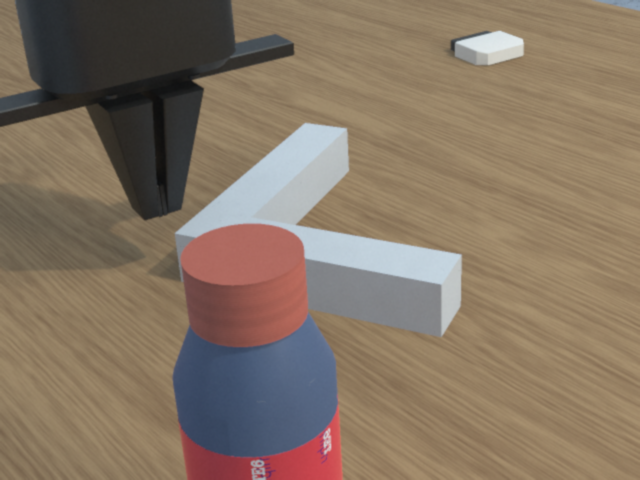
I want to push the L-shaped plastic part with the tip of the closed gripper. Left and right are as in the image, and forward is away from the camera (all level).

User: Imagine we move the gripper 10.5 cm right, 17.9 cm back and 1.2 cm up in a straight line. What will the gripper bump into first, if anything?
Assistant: The bottle
